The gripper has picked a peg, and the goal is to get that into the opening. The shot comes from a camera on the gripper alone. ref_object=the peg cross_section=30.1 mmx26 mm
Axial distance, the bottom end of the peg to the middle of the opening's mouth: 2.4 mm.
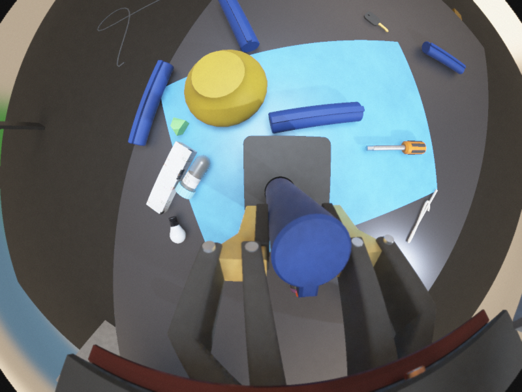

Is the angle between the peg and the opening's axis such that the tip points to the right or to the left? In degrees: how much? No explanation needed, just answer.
0 deg
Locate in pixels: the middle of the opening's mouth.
(280, 192)
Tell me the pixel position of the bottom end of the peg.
(280, 192)
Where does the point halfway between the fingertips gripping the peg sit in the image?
(294, 216)
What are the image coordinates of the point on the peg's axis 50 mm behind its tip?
(287, 205)
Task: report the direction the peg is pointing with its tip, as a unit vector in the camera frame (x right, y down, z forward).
[0.01, -0.18, 0.98]
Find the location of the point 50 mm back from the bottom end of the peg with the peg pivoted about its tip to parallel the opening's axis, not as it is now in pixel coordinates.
(287, 205)
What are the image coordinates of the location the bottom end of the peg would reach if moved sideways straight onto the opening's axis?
(280, 192)
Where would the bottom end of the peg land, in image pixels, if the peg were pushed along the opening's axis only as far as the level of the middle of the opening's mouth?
(280, 192)
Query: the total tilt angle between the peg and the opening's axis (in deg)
0 deg
